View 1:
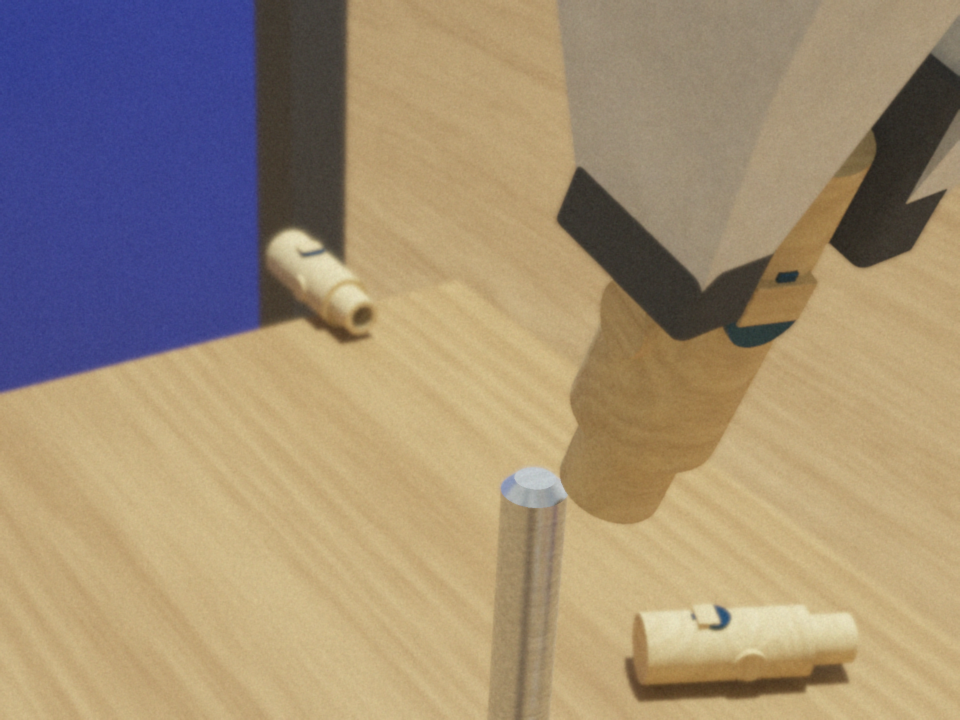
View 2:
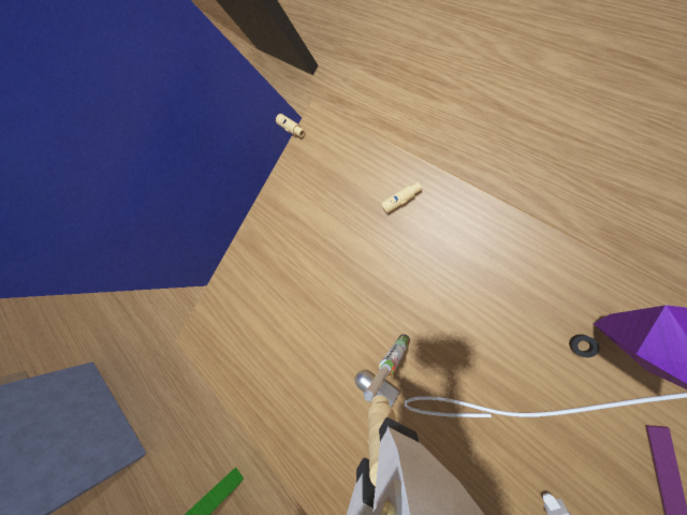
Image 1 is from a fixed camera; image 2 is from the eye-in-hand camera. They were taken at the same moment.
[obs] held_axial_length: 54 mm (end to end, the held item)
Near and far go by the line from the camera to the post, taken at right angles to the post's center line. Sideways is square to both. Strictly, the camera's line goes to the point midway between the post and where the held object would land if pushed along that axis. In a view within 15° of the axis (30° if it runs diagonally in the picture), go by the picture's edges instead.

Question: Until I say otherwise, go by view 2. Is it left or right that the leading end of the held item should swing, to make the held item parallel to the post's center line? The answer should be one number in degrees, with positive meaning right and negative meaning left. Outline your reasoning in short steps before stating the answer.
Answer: Leading end at [380, 403]
10 mm back along its center line: [381, 413]
If it were straight, that would be at [376, 410]
The difference has a component of 5.6 px right
At about 1.66 px/mm, that's 5.6 / 1.66 = 3.4 mm
Its rear end leans asin(3.4 / 10) = 20° that way, so its leading end points left
Final answer: +20

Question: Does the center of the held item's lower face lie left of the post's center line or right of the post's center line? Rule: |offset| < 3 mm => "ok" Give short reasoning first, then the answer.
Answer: Leading end at [380, 403], post at [368, 397]
Gap along the axis ≈ 2.3 mm
Pushed straight on, it lands at [380, 401]
Its miss has a component of 13.3 px right
Scale that way ≈ 1.51 px/mm
Offset = 13.3 / 1.51 = 8.8 mm
Final answer: right
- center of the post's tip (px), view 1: [535, 478]
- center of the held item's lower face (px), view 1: [609, 484]
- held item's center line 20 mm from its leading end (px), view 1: [669, 363]
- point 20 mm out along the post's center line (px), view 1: [545, 327]
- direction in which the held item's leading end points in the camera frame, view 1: [-0.28, 0.70, 0.66]
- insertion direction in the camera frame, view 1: [-0.04, 0.88, 0.48]
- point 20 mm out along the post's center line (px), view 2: [359, 411]
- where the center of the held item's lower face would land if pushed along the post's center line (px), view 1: [607, 501]

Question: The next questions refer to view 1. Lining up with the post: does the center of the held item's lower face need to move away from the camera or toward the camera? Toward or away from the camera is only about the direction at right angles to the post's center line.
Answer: away

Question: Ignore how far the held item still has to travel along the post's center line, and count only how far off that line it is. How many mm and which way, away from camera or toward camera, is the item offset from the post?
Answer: 3.7 mm toward the camera.

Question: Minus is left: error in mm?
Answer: 8.7 mm

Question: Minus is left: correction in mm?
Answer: -8.7 mm
